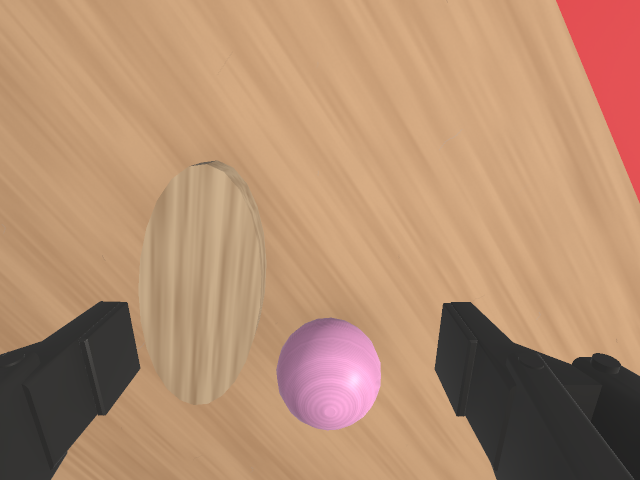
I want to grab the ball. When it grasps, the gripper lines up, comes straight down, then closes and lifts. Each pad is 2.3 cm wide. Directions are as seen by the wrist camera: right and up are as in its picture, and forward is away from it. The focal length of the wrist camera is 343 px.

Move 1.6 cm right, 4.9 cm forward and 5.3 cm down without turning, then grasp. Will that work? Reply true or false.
false
